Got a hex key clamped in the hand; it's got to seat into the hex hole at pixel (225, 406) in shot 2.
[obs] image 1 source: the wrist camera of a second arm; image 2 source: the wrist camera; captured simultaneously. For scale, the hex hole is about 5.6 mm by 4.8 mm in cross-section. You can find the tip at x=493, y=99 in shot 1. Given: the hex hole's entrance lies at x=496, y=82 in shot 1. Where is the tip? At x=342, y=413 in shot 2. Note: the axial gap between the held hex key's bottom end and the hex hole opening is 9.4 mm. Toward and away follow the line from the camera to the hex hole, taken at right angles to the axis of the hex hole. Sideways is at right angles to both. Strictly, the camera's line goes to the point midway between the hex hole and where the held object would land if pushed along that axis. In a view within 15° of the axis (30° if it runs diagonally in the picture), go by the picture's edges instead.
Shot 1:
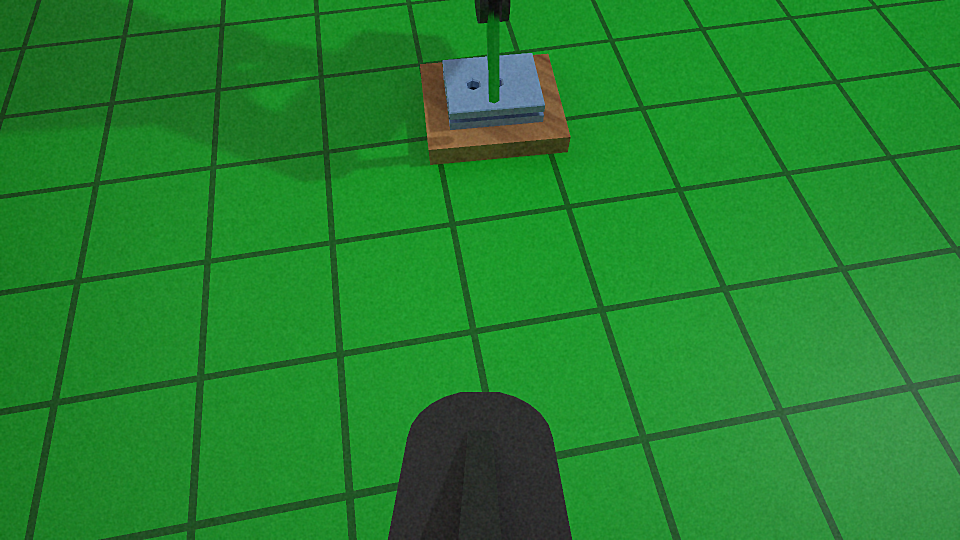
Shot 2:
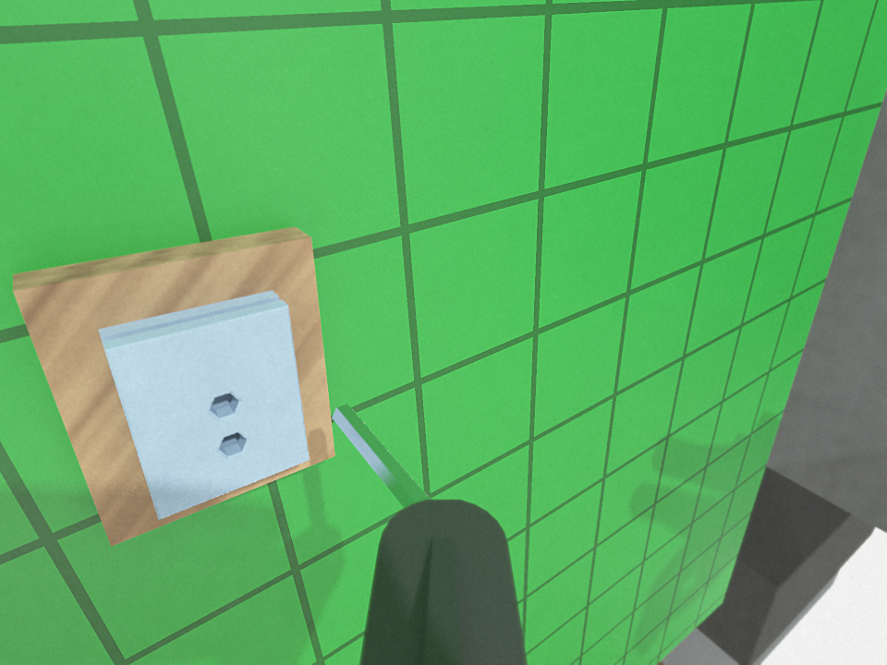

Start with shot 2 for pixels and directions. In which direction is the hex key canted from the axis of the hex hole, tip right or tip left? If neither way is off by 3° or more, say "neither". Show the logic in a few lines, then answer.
Tip at x=342, y=413
20 mm back along its center line: x=391, y=471
If it were straight, that would be at x=392, y=468
The difference has a component of 2.4 px left
At about 5.87 px/mm, that's 2.4 / 5.87 = 0.4 mm
Its back end leans asin(0.4 / 20) = 1° that way, so its tip points right
Answer: neither
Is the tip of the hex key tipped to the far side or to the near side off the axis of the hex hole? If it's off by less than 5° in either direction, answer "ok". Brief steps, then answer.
Tip at x=342, y=413
20 mm back along its center line: x=391, y=471
If it were straight, that would be at x=392, y=468
The difference has a component of 1.7 px to the far side
At about 3.89 px/mm, that's 1.7 / 3.89 = 0.4 mm
Its back end leans asin(0.4 / 20) = 1° that way, so its tip points to the near side
Answer: ok
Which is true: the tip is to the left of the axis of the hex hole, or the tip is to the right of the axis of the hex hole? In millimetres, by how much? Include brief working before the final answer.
Tip at x=342, y=413, hex hole at x=225, y=406
Gap along the axis ≈ 9.4 mm
Pushed straight in, it lands at x=322, y=391
Its miss has a component of 87.0 px right
Scale that way ≈ 5.18 px/mm
Offset = 87.0 / 5.18 = 16.8 mm
Answer: right, 16.8 mm
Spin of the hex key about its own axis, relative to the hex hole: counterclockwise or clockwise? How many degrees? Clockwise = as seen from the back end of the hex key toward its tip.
0°
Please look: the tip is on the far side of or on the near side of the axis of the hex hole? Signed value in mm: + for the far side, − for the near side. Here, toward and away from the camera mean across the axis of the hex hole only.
10.8
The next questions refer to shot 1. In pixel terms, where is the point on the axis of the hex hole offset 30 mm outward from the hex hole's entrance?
x=498, y=16
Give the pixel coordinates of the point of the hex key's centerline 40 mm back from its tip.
x=492, y=2
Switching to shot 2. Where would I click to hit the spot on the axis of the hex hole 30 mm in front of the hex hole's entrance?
x=280, y=501
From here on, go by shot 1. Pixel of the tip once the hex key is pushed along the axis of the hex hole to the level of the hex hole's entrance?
x=493, y=118
